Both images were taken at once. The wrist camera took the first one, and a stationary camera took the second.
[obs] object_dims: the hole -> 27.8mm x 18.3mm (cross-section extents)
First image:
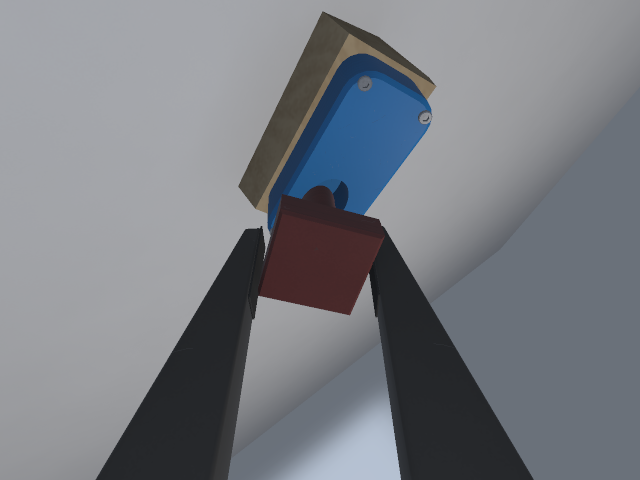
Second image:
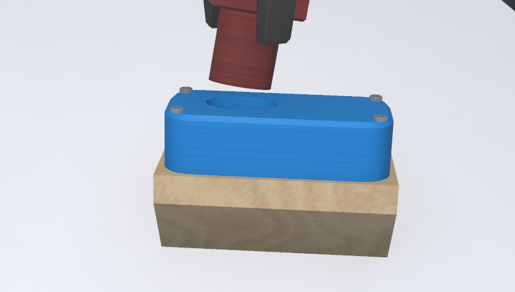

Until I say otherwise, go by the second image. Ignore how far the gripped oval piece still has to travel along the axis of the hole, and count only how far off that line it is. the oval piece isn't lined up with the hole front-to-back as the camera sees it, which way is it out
back, away from the camera
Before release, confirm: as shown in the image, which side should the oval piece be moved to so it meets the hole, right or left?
Right
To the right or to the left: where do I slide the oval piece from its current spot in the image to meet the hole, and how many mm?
To the right, 1 mm
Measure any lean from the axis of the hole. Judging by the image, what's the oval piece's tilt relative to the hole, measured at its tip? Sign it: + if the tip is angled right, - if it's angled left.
-8°
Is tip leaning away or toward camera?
toward
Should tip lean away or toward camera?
away
